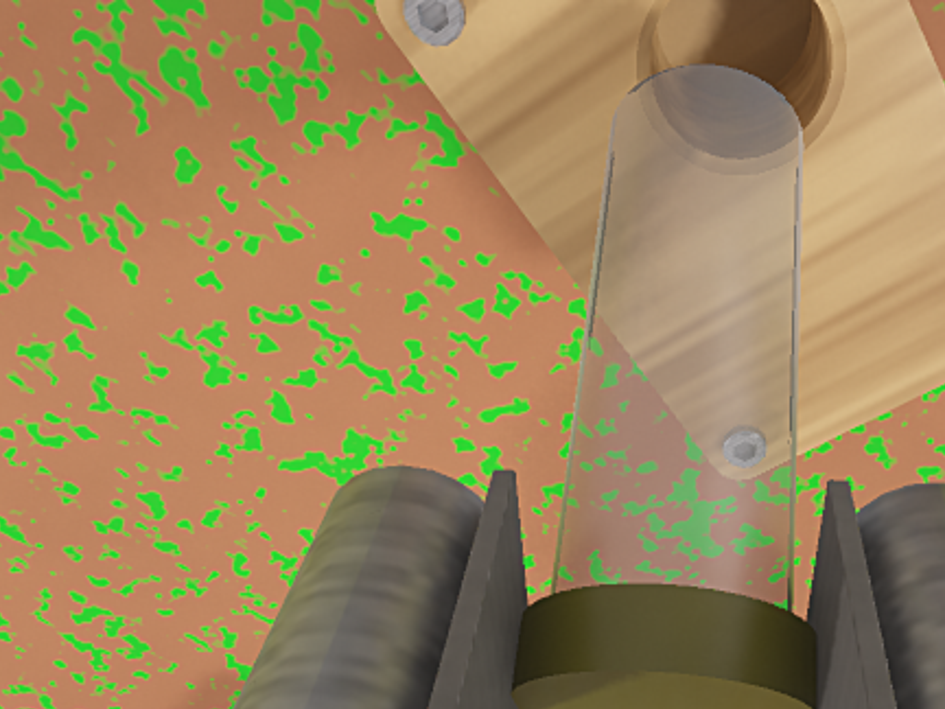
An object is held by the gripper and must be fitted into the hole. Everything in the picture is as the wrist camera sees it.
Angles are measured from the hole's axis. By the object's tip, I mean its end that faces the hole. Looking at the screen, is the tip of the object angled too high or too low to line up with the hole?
Too high
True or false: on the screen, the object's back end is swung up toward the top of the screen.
False
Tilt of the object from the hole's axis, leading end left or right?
Right
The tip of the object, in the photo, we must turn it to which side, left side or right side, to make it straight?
left
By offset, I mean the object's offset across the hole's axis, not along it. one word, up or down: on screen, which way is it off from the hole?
down
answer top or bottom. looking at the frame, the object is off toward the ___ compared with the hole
bottom
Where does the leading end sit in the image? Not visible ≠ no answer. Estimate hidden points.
(707, 137)
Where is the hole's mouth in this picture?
(741, 69)
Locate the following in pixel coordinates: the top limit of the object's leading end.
(705, 64)
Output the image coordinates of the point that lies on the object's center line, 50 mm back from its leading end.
(668, 642)
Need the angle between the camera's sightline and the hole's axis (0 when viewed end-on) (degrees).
14 degrees
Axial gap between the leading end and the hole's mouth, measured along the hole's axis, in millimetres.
Hard to tell when looking along the axis: probably 10 to 23 mm. A look from the side would settle it.
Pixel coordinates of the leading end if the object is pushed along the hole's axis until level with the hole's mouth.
(705, 98)
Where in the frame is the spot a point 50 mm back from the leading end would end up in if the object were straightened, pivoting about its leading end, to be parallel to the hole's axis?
(716, 427)
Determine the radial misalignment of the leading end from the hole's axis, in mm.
4.6 mm
